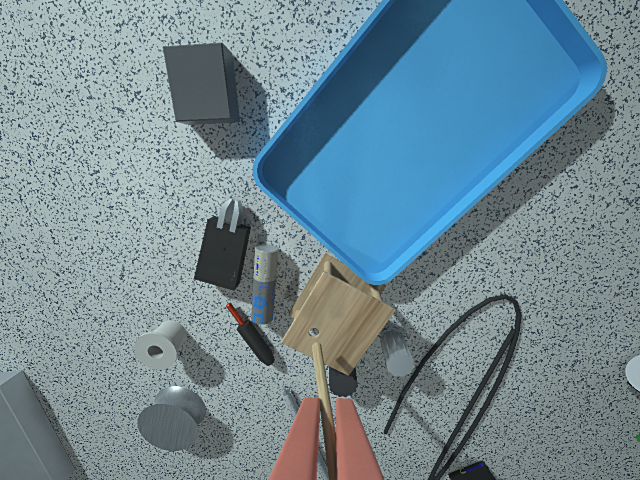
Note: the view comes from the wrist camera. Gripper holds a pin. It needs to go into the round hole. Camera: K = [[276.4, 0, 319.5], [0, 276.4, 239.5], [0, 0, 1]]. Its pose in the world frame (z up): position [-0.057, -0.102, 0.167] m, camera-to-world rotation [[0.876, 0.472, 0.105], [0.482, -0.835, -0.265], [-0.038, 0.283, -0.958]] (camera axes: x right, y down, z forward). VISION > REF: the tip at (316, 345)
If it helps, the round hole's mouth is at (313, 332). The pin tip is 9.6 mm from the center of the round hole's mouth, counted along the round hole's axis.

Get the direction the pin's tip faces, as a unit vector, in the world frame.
[-0.22, 0.06, -0.97]

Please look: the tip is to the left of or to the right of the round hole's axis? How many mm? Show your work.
Tip at (316, 345), round hole at (313, 332)
Gap along the axis ≈ 9.6 mm
Pushed straight in, it lands at (317, 334)
Its miss has a component of 3.7 px to the right
Scale that way ≈ 1.75 px/mm
Offset = 3.7 / 1.75 = 2.1 mm
So: Right, 2.1 mm

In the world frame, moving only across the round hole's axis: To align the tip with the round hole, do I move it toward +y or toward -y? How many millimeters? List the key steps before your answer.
Move to the right ≈ -2.1 mm, along [0.91, 0.41, 0.00]
Move further from the camera ≈ -1.2 mm, along [0.41, -0.91, 0.00]
y: -2.1 × 0.41 + -1.2 × -0.91 = 0.2 mm
So: +y, 0.2 mm

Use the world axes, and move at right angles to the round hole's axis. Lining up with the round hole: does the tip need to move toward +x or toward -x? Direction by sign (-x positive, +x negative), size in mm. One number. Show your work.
Move to the right ≈ -2.1 mm, along [0.91, 0.41, 0.00]
Move further from the camera ≈ -1.2 mm, along [0.41, -0.91, 0.00]
x: -2.1 × 0.91 + -1.2 × 0.41 = -2.4 mm
So: 2.4

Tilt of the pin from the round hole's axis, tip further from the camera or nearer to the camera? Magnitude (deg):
Nearer, 9°
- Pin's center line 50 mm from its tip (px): (331, 448)
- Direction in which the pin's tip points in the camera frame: [-0.12, -0.43, 0.89]
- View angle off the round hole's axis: 35°
